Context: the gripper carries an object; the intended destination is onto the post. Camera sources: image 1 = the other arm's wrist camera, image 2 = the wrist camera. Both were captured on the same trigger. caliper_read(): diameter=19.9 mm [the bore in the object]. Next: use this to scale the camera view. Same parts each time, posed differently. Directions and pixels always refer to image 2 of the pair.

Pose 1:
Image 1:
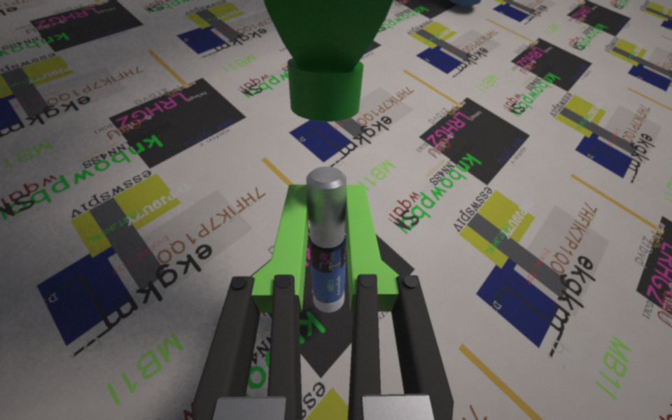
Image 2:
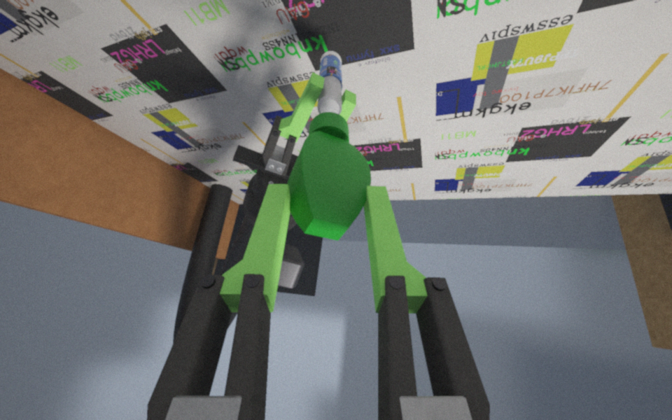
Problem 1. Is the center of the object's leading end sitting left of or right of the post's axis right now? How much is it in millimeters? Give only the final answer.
0 mm
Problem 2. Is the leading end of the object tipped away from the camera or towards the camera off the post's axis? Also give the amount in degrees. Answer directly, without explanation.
towards, 5°
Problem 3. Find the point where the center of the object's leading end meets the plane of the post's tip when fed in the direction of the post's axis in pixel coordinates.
[329, 109]

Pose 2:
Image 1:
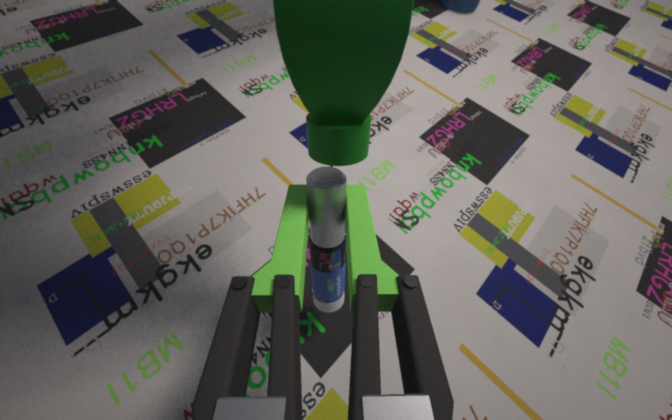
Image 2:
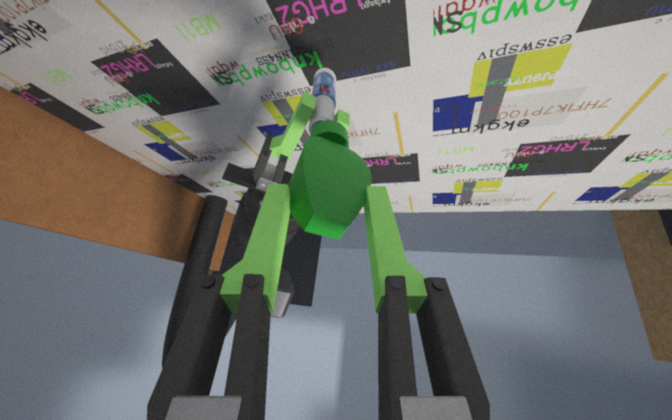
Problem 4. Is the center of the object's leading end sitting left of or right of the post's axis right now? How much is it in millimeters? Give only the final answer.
right, 6 mm
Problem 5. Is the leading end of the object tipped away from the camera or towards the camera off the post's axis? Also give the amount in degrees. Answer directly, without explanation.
0°
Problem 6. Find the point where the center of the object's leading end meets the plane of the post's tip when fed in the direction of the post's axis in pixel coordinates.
[329, 130]

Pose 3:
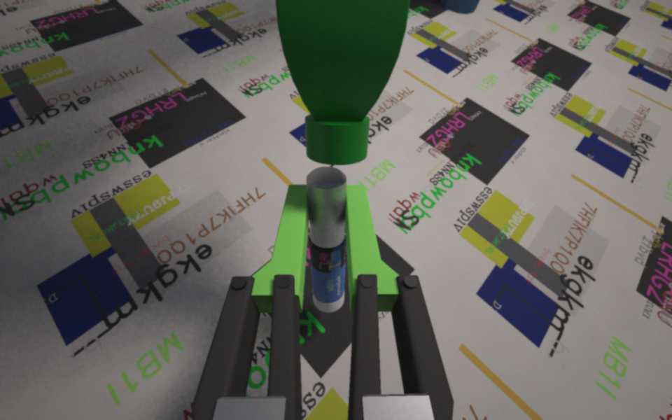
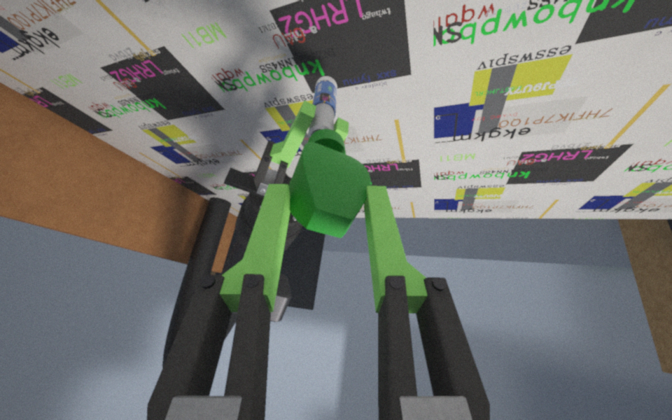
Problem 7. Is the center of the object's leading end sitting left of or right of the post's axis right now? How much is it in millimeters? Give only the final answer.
right, 5 mm
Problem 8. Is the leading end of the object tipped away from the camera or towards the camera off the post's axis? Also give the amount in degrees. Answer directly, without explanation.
away, 6°
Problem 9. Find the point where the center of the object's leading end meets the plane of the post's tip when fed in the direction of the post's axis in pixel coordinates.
[326, 139]

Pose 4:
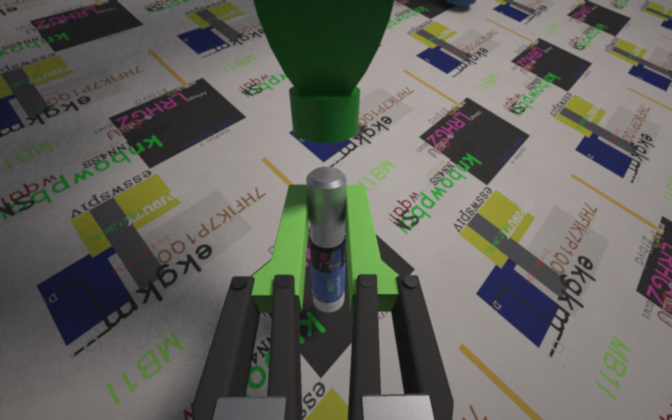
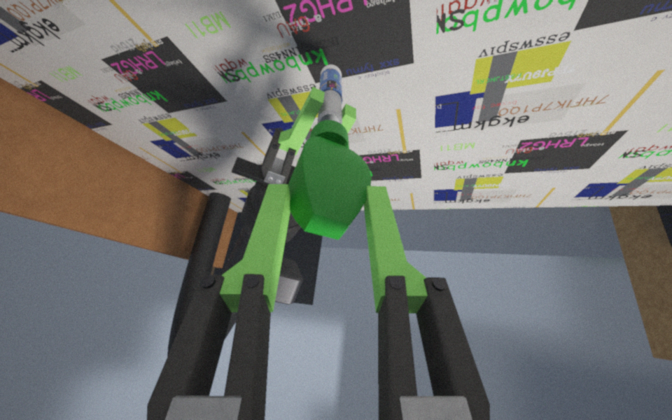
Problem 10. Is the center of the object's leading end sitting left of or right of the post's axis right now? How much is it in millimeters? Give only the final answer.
0 mm
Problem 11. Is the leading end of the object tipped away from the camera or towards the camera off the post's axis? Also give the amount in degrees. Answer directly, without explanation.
0°
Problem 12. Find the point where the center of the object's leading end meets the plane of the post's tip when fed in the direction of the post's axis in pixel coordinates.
[329, 123]

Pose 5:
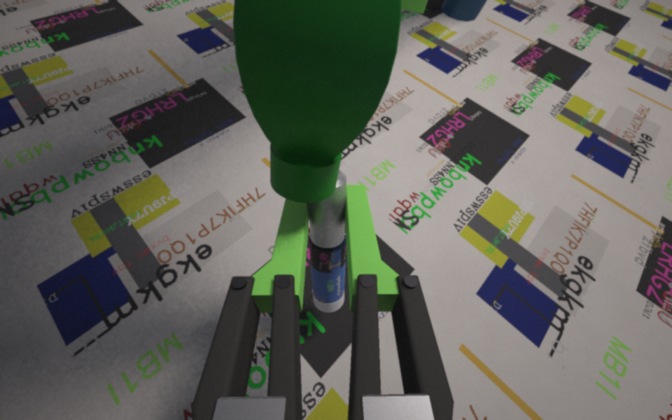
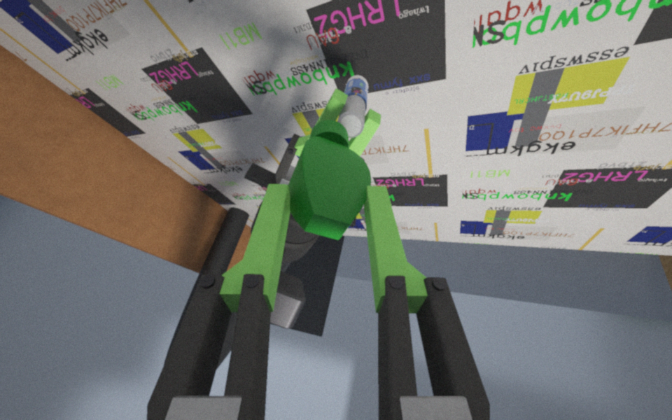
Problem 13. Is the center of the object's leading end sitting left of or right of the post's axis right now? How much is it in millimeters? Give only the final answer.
left, 12 mm
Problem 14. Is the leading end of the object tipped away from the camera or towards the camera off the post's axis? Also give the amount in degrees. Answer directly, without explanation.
towards, 5°
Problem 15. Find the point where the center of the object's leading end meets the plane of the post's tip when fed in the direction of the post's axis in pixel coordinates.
[329, 135]

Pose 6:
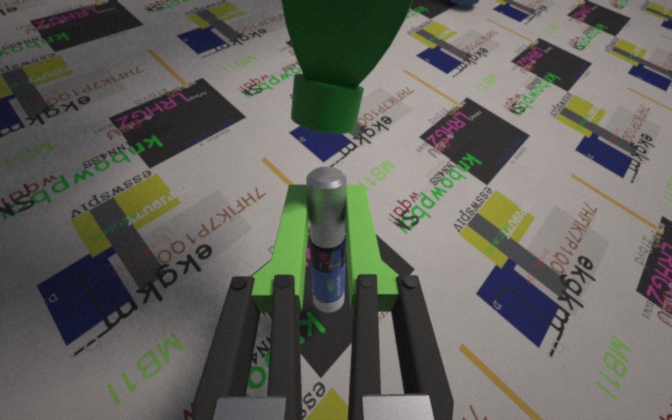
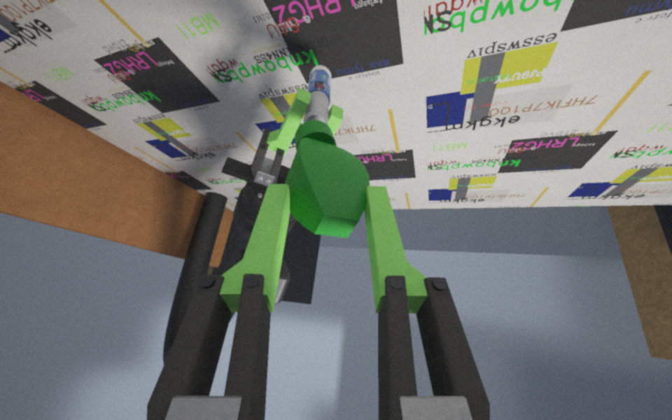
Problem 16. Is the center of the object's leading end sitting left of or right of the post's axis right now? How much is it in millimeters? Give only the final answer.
0 mm
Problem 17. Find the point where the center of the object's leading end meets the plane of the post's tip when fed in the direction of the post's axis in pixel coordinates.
[315, 121]
